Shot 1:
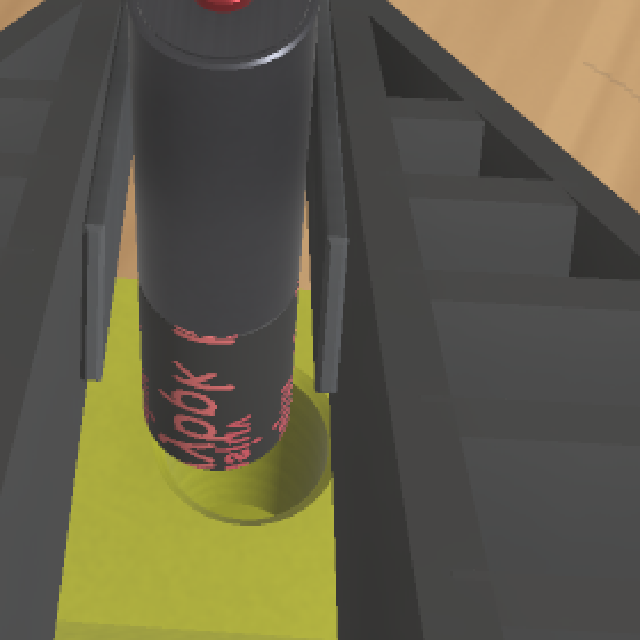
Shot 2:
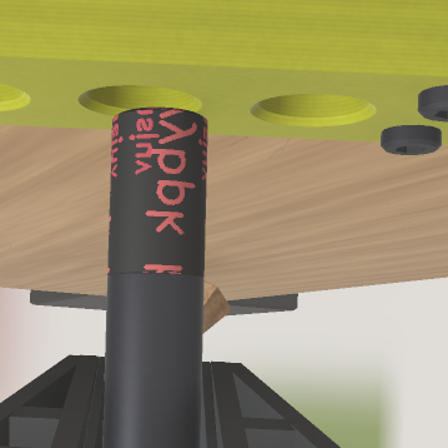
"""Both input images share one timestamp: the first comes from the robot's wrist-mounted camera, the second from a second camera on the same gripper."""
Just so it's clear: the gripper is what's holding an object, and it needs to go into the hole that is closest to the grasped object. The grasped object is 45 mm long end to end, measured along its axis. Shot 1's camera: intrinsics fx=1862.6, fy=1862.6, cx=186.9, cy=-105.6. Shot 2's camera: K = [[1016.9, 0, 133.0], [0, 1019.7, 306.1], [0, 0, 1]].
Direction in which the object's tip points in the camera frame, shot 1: [0.00, 0.71, 0.71]
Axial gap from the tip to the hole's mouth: 1.1 mm
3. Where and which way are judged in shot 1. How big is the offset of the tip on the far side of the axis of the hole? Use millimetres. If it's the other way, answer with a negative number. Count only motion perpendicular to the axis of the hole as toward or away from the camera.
1.6
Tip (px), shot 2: (160, 118)
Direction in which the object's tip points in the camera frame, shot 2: [0.03, -1.00, 0.07]
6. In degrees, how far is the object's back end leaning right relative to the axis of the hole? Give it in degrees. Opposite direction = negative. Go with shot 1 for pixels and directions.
-1
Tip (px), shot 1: (216, 405)
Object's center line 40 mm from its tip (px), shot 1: (222, 38)
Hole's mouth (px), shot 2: (140, 103)
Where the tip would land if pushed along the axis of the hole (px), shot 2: (160, 108)
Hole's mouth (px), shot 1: (246, 435)
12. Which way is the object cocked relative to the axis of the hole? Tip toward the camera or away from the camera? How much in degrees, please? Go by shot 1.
0°
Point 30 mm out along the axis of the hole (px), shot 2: (126, 382)
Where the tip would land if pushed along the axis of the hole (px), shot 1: (216, 413)
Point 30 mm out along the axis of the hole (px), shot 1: (266, 185)
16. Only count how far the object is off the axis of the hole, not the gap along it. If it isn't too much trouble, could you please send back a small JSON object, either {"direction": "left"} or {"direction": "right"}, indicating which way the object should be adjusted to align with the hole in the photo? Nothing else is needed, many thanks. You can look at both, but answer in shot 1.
{"direction": "right"}
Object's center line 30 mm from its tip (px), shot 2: (152, 393)
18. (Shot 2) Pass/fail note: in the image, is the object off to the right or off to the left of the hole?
Off to the right
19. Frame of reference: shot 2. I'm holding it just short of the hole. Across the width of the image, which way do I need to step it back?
To the left.
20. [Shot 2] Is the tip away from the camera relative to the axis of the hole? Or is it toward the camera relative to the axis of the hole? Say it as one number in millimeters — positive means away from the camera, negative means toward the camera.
1.6
